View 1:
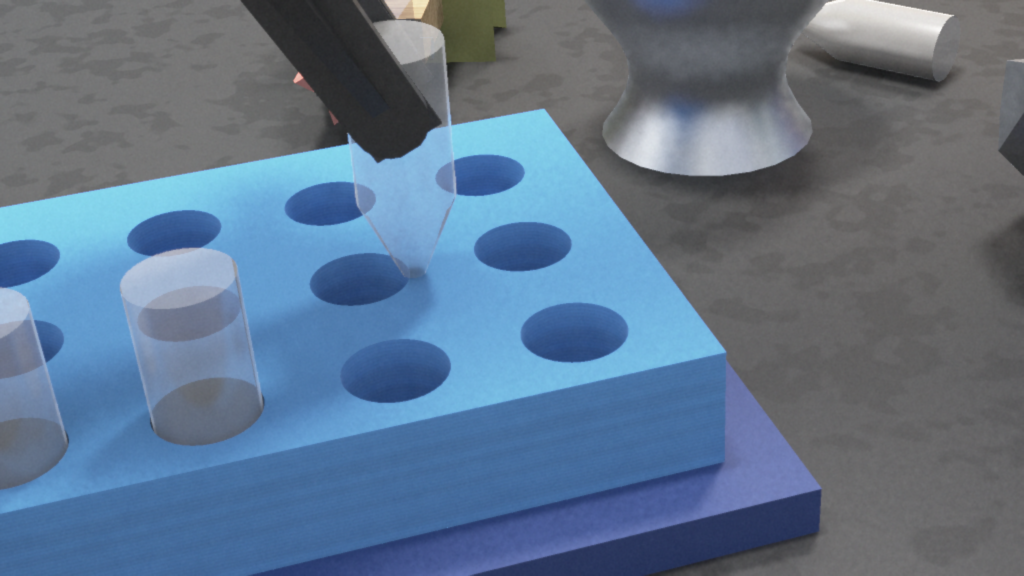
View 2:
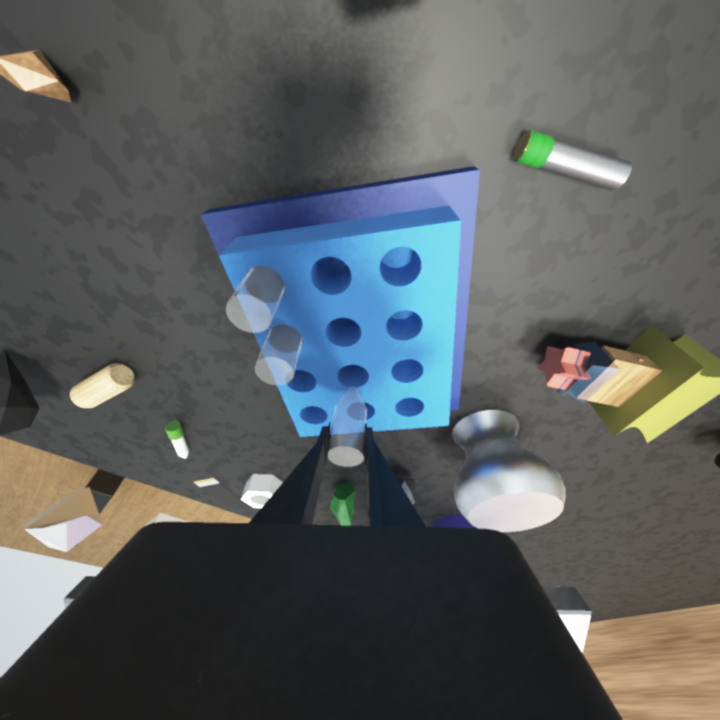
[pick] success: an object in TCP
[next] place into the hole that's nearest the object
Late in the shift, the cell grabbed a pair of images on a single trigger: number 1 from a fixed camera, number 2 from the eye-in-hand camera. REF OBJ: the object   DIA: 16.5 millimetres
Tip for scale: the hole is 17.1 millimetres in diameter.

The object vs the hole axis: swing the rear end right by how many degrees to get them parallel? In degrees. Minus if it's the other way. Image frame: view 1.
-1
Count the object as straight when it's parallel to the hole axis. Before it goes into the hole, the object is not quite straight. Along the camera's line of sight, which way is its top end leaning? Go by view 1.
Toward the camera
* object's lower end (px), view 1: (414, 271)
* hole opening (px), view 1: (359, 278)
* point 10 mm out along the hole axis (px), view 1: (352, 227)
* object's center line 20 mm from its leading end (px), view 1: (403, 168)
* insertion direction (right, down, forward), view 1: [0.06, 0.85, 0.53]
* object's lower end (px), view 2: (352, 389)
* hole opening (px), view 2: (353, 376)
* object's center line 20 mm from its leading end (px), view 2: (349, 417)
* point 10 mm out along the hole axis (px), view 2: (352, 389)
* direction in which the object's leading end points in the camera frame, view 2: [0.06, -0.65, 0.75]
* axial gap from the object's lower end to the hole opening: 0 mm
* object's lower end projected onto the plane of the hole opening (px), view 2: (353, 388)
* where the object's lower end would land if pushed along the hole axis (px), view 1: (414, 272)
